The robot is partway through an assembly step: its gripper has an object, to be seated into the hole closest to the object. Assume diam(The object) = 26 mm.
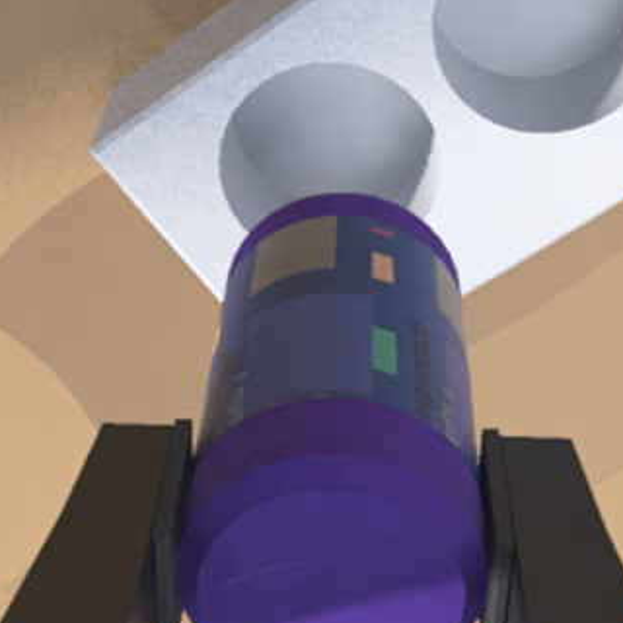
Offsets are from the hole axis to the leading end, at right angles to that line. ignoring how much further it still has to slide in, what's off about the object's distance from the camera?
it's too close
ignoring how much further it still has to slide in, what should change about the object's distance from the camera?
make it farther
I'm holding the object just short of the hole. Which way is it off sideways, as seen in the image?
Right.
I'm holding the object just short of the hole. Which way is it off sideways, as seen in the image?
Right.
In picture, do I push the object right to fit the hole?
No
